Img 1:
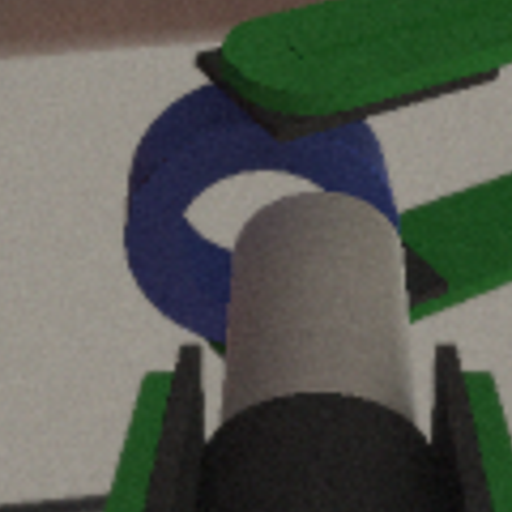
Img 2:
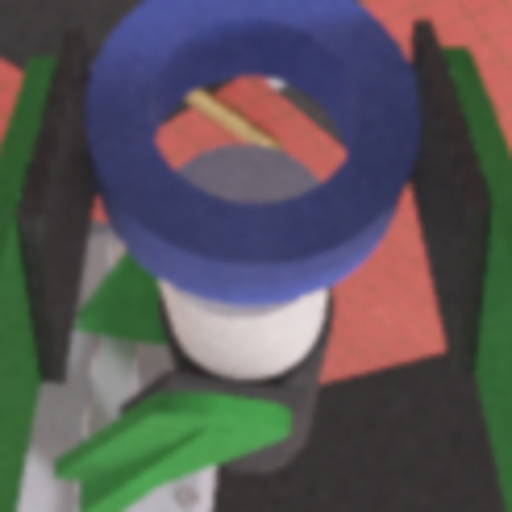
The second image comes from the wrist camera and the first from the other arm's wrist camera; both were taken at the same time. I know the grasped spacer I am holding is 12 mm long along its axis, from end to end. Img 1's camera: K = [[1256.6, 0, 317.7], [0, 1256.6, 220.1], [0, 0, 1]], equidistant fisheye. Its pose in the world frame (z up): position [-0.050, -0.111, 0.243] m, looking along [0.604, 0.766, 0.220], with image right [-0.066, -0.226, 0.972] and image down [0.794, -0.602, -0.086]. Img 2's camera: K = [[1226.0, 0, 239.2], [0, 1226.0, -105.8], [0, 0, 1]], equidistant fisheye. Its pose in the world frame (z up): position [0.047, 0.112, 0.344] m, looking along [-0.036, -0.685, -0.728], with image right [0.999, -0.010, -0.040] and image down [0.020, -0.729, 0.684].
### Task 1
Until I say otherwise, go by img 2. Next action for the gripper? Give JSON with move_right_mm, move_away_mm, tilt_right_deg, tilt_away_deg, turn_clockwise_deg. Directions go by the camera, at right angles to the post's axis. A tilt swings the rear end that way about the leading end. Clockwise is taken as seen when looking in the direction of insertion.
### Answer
{"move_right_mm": -1.1, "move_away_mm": -6.6, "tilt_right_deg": -3, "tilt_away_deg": -4, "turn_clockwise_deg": 0}
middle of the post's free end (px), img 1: (318, 259)
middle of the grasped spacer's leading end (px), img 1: (262, 243)
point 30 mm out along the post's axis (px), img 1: (318, 121)
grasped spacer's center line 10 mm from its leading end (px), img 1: (258, 196)
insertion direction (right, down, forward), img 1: [0.00, 0.61, -0.80]
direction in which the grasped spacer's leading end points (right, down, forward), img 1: [0.08, 0.57, -0.82]
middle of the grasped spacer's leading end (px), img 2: (249, 160)
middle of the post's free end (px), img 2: (242, 228)
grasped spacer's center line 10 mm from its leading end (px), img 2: (253, 116)
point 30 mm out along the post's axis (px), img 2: (236, 118)
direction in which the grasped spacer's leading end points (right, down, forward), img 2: [-0.03, 0.62, 0.79]
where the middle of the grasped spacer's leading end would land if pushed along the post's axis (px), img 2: (250, 171)
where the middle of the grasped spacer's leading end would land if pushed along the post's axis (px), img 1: (261, 260)
